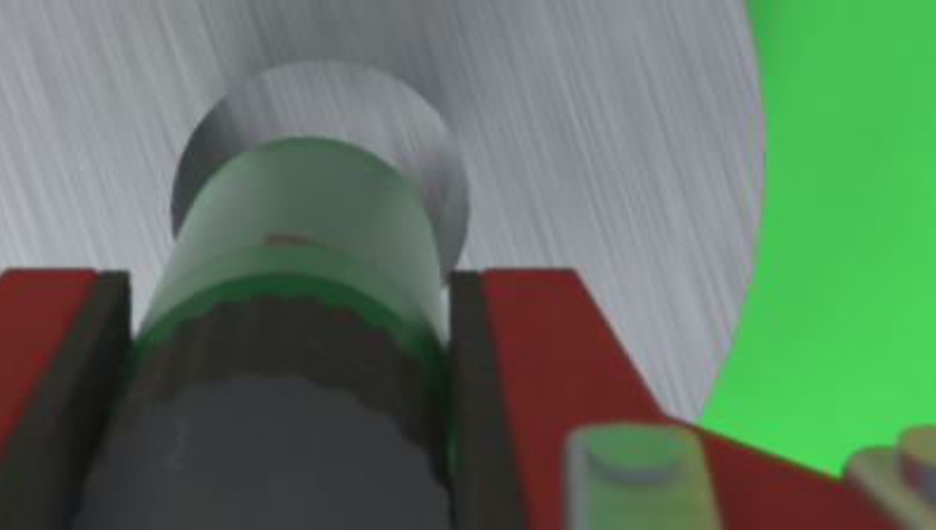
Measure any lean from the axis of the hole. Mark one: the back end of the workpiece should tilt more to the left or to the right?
right

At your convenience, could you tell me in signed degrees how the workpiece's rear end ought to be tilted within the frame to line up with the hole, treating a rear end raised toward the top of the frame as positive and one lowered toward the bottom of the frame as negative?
+5°

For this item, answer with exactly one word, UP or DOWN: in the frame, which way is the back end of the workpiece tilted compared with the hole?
DOWN

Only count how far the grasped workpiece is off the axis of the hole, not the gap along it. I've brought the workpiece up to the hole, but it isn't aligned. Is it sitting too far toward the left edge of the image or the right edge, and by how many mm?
The left edge, 1.6 mm

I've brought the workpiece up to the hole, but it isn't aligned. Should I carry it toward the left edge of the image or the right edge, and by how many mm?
The right edge, 1.6 mm

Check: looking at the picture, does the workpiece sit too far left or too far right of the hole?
Too far left

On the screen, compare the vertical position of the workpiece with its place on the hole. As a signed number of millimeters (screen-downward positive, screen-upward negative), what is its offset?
+1.5 mm

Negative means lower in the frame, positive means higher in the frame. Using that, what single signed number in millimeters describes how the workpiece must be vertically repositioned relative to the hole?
+1.5 mm
